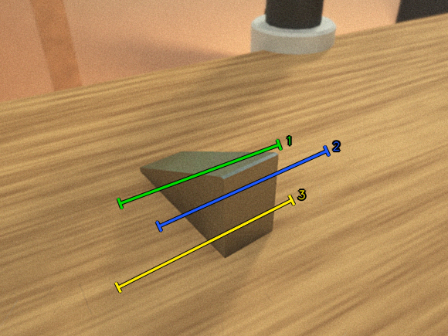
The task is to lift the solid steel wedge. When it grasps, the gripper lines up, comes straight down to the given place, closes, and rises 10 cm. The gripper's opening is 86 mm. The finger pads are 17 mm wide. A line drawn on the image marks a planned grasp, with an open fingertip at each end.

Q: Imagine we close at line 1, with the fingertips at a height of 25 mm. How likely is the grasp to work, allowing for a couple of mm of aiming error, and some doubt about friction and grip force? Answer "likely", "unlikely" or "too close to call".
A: likely
